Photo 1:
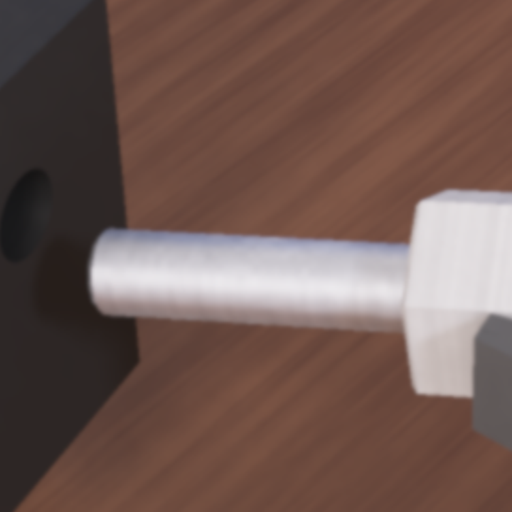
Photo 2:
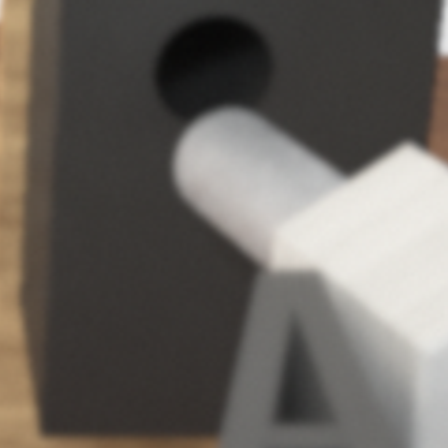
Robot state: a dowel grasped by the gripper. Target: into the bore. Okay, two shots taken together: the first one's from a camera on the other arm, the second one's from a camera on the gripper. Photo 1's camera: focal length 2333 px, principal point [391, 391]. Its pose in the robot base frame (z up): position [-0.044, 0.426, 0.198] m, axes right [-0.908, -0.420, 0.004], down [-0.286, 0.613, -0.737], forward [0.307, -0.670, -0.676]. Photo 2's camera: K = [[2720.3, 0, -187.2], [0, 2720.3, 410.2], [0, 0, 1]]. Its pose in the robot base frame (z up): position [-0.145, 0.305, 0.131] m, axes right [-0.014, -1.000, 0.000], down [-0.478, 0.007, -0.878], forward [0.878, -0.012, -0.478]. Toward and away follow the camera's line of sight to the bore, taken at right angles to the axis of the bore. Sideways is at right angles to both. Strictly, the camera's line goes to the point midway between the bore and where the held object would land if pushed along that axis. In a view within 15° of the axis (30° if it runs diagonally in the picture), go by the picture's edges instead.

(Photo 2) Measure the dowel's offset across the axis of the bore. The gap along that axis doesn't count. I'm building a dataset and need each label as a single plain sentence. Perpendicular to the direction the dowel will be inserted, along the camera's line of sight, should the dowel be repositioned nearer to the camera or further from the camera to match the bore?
It should be repositioned nearer to the camera.
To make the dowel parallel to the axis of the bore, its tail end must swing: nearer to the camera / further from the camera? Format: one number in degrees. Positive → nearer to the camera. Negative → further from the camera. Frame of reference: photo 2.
-2.5
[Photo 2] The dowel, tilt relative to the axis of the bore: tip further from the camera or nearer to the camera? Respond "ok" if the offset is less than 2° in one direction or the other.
Further
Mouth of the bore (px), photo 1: [26, 215]
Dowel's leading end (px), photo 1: [102, 271]
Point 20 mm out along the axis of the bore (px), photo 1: [194, 269]
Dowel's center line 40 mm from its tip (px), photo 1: [475, 292]
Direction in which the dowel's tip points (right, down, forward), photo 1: [-0.96, -0.07, 0.25]
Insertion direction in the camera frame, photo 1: [-0.90, -0.29, 0.32]
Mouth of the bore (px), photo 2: [213, 71]
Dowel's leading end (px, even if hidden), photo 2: [223, 160]
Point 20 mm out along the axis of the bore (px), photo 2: [246, 165]
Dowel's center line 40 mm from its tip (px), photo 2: [423, 315]
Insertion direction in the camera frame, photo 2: [0.00, -0.48, 0.88]
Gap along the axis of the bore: 9 mm
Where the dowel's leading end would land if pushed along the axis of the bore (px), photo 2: [210, 119]
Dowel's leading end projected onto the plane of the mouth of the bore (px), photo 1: [30, 248]
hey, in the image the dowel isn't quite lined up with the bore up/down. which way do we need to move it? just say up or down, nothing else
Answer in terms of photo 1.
up
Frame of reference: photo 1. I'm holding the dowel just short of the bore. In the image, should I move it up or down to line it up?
up
